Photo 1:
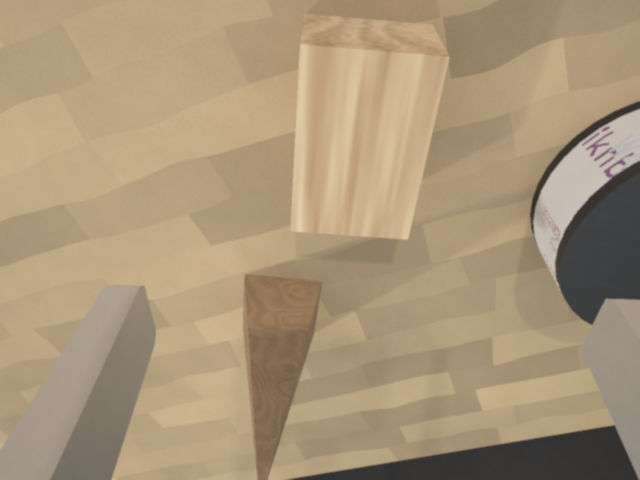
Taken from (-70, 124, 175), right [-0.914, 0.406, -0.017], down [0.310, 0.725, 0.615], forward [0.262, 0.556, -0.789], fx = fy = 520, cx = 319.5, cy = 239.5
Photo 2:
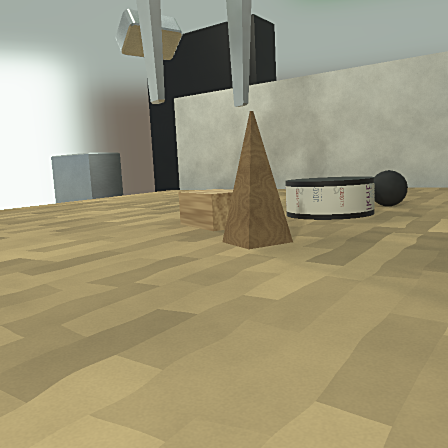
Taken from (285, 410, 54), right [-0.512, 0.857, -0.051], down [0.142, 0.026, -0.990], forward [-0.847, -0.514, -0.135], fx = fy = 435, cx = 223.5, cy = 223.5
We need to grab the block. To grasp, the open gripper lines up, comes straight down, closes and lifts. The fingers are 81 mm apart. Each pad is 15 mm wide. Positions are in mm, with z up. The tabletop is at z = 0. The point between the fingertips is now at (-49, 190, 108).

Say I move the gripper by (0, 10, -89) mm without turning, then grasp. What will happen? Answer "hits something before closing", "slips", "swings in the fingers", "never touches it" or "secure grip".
secure grip

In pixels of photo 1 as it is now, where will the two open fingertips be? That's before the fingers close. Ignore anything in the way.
(241, 135) and (488, 142)

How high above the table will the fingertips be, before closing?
20 mm

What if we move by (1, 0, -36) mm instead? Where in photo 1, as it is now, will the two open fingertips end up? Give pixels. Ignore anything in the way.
(188, 201) and (527, 210)
